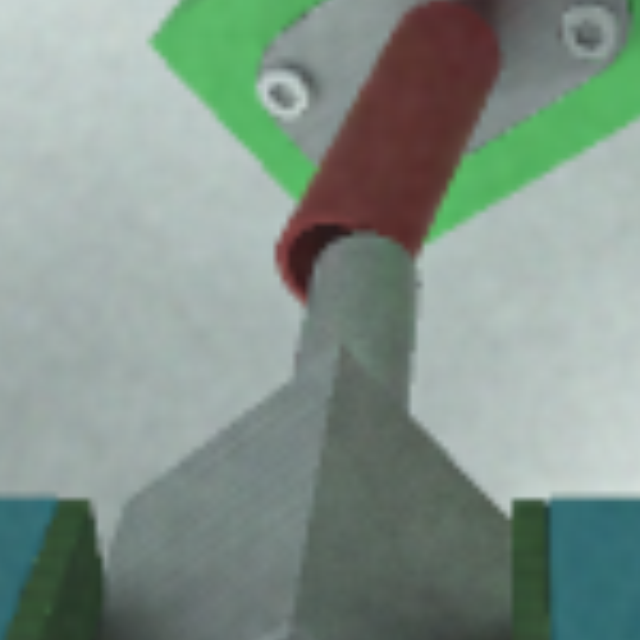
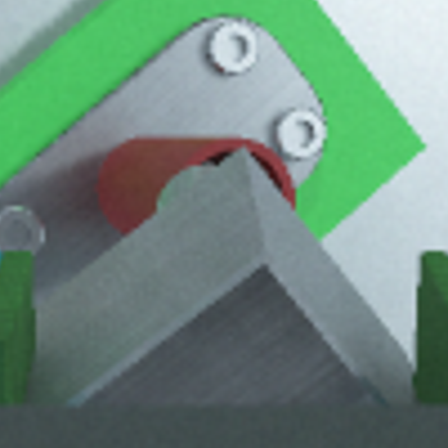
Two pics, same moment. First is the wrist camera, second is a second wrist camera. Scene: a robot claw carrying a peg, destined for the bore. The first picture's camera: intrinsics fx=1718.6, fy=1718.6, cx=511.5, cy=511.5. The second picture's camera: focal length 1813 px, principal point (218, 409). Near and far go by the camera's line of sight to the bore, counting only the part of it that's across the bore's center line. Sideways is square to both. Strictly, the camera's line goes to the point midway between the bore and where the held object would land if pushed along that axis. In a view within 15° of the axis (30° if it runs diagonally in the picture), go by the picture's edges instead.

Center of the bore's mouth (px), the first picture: (339, 269)
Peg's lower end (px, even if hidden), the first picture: (367, 281)
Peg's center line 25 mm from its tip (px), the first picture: (346, 411)
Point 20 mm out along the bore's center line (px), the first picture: (274, 398)
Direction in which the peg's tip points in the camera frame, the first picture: [0.00, -0.55, 0.83]
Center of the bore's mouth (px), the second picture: (235, 200)
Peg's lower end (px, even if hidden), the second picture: (207, 213)
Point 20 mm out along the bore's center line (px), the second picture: (290, 208)
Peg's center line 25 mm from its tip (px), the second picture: (213, 278)
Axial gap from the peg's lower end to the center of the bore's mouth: 3 mm
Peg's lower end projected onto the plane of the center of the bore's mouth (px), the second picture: (200, 212)
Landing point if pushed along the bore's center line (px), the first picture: (374, 264)
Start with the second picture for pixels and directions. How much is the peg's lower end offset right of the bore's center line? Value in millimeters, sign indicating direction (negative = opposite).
-4
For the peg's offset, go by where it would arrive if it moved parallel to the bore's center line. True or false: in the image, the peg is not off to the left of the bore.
False
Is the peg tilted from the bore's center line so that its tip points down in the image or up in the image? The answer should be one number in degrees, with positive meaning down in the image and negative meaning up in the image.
-11
